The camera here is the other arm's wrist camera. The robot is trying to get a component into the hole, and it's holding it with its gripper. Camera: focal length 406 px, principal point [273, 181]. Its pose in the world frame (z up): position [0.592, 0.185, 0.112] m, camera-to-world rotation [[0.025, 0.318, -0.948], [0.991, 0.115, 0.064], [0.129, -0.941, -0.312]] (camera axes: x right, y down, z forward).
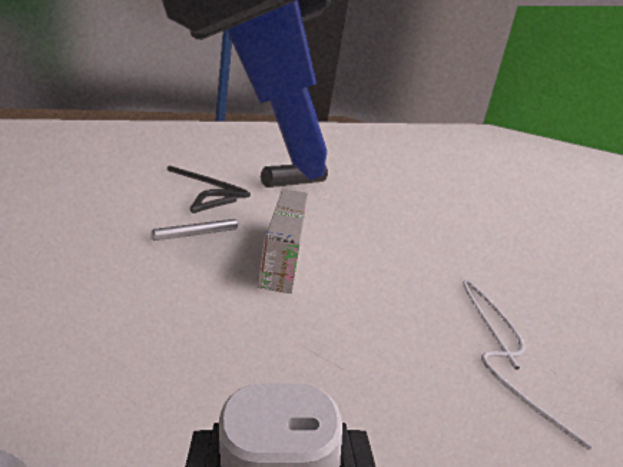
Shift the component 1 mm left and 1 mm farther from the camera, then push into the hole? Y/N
No. Swing the component's tail end 19.6 degrees right, pivoting on its tip. Then make that move, and slide it straight in.

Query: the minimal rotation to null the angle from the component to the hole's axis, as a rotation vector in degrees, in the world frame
[-20, 1, 0]

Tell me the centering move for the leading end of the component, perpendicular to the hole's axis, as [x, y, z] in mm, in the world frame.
[-1.5, -0.5, -0.1]

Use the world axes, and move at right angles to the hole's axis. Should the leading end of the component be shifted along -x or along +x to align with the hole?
-x

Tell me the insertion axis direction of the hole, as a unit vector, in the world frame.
[0.00, 0.13, -0.99]
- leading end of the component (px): [316, 177]
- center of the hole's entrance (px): [303, 423]
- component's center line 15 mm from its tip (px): [276, 58]
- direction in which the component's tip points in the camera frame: [0.34, 0.90, 0.28]
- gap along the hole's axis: 42 mm
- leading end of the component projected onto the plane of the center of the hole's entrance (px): [307, 432]
